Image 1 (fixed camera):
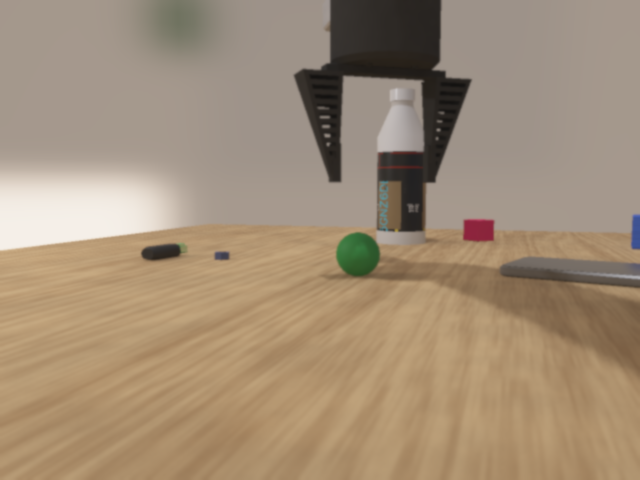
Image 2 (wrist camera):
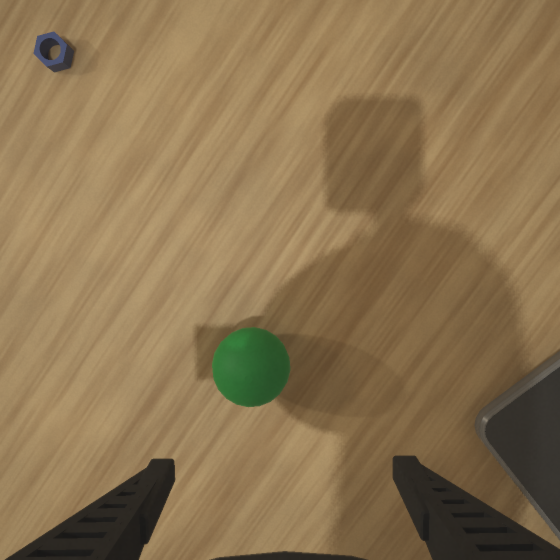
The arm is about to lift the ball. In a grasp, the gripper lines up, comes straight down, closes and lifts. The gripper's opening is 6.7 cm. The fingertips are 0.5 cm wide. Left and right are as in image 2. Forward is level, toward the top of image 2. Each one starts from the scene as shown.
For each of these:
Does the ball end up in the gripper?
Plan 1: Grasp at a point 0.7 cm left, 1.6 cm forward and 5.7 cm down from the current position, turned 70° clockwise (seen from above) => Yes
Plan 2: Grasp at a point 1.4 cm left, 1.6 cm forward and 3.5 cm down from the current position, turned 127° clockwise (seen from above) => No
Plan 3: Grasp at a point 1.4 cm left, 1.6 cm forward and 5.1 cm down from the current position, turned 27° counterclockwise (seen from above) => Yes
